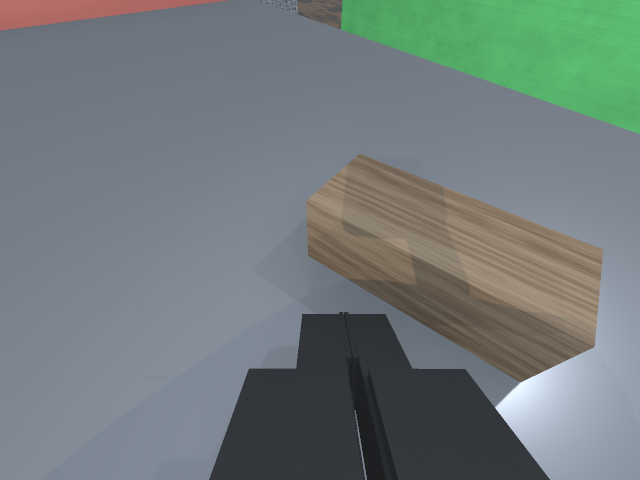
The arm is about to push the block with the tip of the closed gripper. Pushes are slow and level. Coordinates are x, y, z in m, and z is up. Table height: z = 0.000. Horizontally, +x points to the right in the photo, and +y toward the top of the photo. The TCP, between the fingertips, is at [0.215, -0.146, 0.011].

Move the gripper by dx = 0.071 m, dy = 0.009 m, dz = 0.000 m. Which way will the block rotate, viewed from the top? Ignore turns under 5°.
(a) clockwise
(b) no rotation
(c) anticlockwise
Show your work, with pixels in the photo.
The push goes from [342, 333] to [519, 313].
In the photo, it goes mostly right.
The center of mass is at [429, 253]. Projected to the push's height, it's at [424, 263].
The push's line passes below the center of mass.
Pushing right, below the center of mass, turns it counterclockwise.
Answer: c
